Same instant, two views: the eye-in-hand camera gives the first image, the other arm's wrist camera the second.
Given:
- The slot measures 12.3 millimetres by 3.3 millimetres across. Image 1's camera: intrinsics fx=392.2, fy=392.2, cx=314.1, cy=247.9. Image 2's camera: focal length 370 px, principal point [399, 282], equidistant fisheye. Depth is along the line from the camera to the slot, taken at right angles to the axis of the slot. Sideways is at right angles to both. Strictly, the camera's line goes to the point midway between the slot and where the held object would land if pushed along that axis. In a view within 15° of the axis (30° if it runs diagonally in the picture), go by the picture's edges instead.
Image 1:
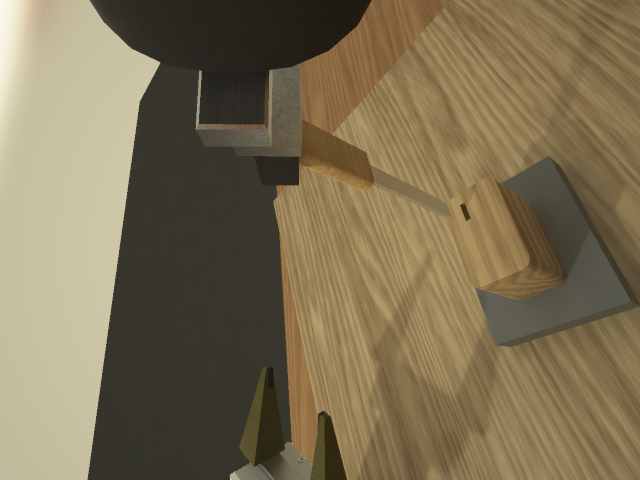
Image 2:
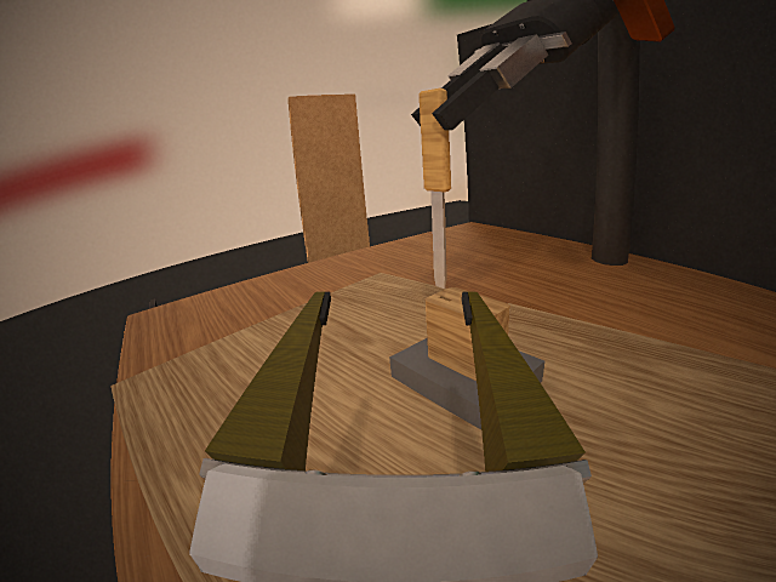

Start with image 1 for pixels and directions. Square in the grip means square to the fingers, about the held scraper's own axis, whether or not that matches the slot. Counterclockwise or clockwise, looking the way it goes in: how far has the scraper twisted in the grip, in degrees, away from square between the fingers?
counterclockwise, 19 degrees

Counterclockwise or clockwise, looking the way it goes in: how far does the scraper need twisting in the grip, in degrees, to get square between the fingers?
clockwise, 19 degrees

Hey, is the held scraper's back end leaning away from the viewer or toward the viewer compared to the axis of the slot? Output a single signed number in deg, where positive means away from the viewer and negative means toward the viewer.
-1

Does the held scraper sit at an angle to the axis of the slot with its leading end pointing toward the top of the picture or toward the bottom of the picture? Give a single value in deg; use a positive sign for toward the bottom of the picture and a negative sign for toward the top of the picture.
0

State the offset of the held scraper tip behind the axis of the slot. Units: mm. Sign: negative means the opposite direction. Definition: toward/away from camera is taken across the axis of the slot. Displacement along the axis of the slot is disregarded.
2.8

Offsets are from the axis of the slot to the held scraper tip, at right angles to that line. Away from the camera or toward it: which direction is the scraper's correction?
Toward the camera.
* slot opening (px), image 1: [465, 211]
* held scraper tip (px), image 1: [448, 211]
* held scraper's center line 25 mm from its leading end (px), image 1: [424, 199]
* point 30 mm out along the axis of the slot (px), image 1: [437, 197]
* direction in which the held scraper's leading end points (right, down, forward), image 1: [0.76, 0.20, 0.62]
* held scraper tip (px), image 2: [440, 287]
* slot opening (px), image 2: [445, 298]
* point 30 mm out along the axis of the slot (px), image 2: [443, 262]
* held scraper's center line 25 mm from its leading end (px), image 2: [439, 256]
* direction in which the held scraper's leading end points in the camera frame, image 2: [0.06, 0.93, 0.36]
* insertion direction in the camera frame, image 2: [0.08, 0.93, 0.35]
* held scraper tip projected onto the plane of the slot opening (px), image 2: [441, 300]
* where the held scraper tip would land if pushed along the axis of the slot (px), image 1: [458, 216]
